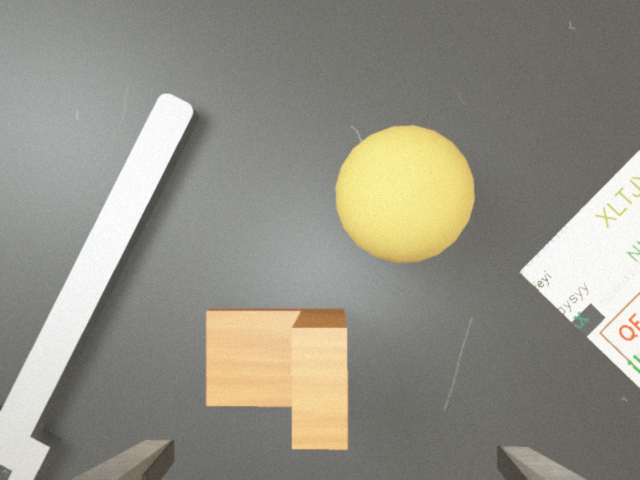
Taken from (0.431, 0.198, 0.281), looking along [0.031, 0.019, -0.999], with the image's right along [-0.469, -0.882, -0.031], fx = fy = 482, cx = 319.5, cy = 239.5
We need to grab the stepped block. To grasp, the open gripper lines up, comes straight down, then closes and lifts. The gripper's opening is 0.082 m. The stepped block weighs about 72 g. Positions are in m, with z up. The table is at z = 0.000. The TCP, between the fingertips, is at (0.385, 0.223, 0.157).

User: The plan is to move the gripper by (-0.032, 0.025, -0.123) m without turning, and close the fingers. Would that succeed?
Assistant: Yes.
